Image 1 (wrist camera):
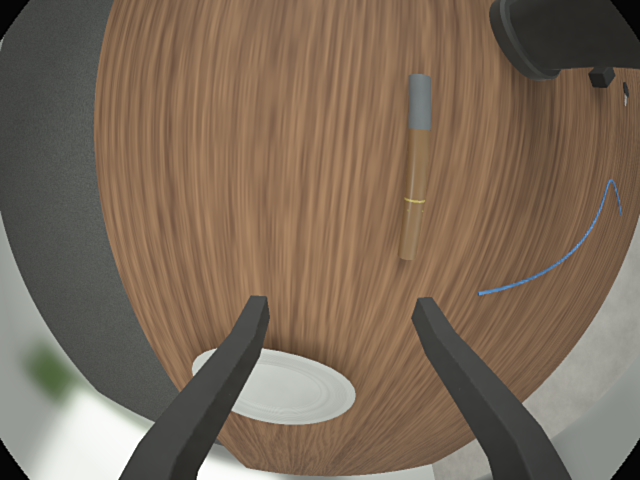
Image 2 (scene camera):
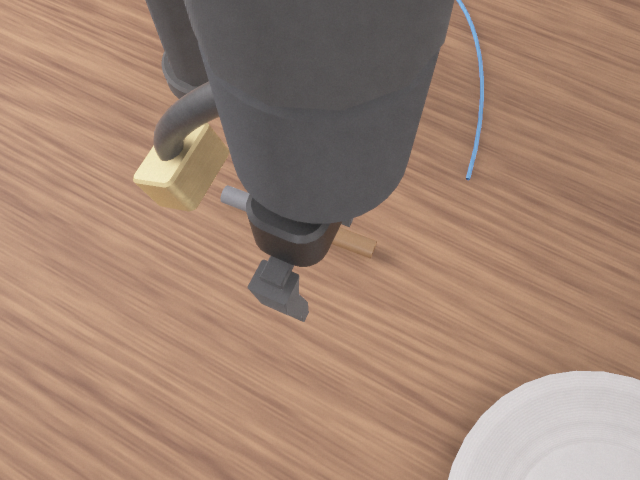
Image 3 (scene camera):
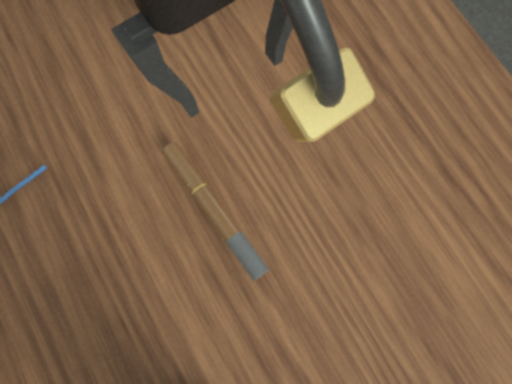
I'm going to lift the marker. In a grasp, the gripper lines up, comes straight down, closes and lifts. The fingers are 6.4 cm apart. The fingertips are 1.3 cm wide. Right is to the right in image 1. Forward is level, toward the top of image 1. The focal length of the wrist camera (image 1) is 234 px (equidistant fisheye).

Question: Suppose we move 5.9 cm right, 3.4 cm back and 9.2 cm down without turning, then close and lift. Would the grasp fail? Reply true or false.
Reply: true
